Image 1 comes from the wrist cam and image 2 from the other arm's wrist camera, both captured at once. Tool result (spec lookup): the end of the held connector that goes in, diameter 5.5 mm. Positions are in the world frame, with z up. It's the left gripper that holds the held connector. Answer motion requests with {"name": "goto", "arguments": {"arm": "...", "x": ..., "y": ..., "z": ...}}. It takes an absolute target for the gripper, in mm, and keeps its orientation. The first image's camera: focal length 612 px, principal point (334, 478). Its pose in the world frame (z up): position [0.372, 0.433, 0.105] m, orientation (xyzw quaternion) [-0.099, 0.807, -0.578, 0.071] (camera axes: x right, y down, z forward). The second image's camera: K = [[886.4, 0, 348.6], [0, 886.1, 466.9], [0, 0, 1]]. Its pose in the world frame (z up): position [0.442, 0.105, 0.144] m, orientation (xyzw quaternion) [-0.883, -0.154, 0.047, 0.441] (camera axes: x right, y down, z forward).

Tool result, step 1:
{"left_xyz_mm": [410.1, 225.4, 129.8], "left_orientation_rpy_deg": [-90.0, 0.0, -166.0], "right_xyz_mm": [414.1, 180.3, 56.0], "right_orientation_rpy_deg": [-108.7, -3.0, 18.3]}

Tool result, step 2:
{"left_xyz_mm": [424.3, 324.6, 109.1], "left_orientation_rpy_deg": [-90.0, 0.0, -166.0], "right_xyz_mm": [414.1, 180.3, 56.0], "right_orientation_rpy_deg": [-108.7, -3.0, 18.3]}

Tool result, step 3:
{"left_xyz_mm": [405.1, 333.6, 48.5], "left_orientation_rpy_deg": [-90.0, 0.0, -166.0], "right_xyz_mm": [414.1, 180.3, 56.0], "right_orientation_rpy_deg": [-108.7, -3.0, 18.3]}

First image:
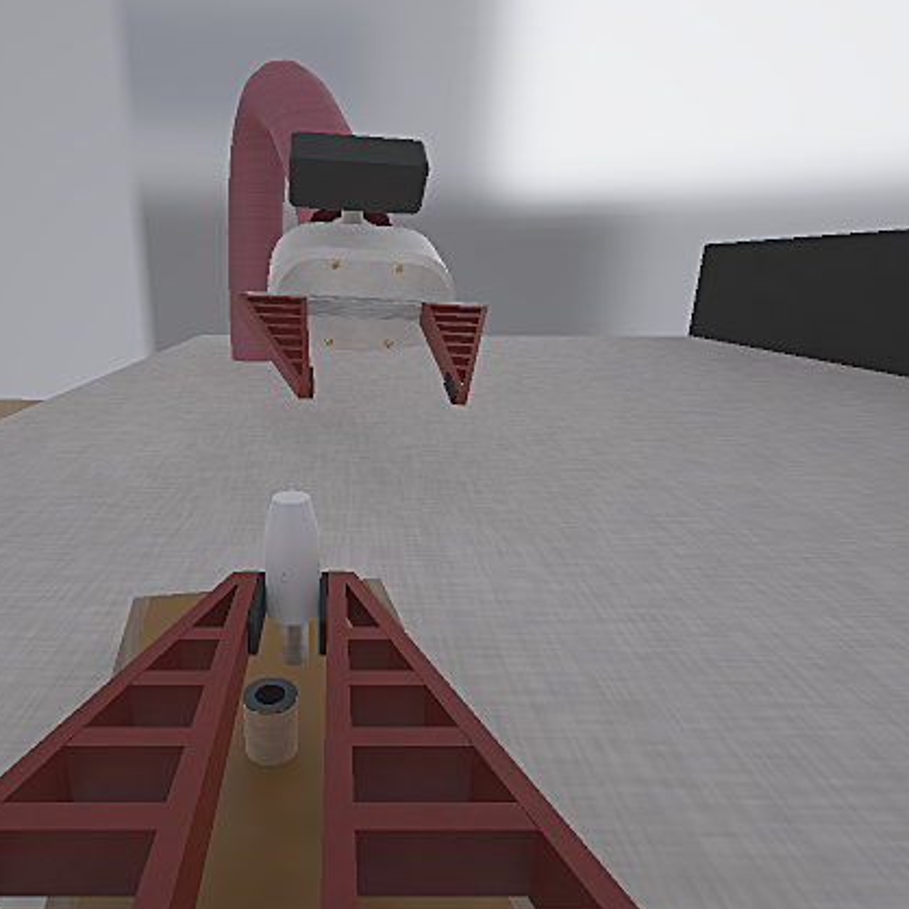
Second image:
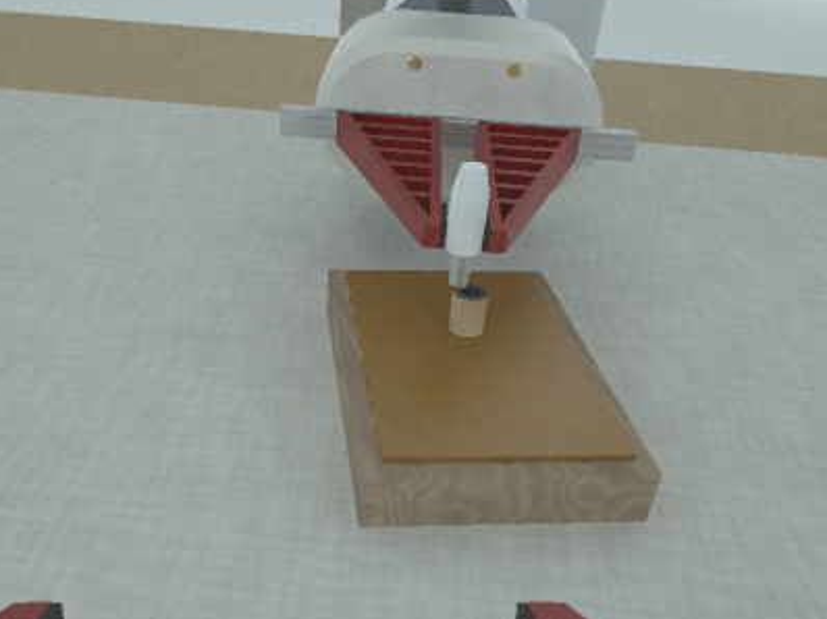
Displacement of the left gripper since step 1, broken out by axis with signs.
[-5.0, 108.2, -81.3]
